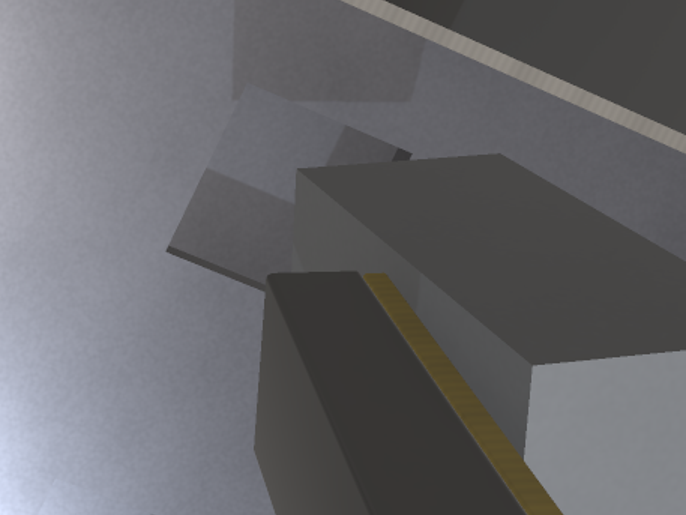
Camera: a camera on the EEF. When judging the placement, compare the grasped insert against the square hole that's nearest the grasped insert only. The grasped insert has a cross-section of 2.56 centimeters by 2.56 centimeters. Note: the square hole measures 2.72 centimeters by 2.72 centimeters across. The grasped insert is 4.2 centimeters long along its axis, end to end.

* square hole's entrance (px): [289, 202]
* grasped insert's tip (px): [392, 261]
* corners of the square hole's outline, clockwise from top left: [247, 82], [412, 153], [329, 318], [165, 251]
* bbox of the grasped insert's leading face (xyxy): [287, 153, 500, 367]
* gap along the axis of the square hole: 27.4 mm
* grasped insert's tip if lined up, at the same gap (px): [378, 286]
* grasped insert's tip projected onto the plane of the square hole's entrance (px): [300, 181]
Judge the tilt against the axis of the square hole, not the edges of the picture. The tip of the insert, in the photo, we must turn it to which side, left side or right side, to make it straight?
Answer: right
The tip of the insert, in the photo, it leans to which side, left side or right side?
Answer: left
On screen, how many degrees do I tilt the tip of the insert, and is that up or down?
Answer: 3°, down
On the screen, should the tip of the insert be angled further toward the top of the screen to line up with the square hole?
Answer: No
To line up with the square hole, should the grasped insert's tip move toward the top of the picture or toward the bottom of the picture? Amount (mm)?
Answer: down, 3.1 mm
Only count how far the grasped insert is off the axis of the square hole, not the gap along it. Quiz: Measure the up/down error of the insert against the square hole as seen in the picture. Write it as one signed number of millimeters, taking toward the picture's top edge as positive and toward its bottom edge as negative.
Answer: +3.1 mm
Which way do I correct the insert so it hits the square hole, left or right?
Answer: left
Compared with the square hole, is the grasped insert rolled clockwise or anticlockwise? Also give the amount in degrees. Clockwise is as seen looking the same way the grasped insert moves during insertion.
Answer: anticlockwise, 25°
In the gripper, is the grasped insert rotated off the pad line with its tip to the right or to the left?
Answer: left
